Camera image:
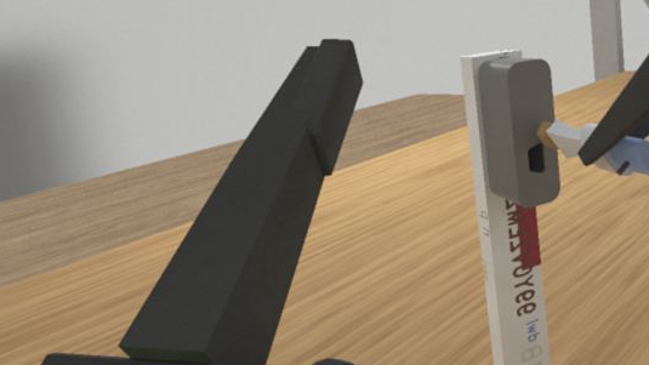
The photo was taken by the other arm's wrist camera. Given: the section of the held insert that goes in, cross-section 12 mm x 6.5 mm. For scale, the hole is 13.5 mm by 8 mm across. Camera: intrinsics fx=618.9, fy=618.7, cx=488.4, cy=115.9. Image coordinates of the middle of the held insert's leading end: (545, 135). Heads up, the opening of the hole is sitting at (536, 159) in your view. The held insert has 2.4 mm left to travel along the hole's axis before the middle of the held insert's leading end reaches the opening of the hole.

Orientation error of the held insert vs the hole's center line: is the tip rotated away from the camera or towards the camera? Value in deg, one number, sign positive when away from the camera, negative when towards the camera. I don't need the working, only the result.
1
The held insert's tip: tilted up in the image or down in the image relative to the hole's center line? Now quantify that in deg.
0°
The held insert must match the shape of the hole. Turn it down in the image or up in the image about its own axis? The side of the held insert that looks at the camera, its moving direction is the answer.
up
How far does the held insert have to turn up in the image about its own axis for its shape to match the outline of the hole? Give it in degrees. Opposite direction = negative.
34
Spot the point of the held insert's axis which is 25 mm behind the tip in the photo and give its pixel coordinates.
(579, 142)
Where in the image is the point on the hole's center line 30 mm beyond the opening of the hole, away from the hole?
(577, 171)
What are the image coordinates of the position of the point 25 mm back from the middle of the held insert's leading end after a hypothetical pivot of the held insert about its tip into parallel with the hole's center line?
(580, 143)
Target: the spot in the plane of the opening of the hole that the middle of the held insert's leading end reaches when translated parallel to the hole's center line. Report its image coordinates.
(542, 134)
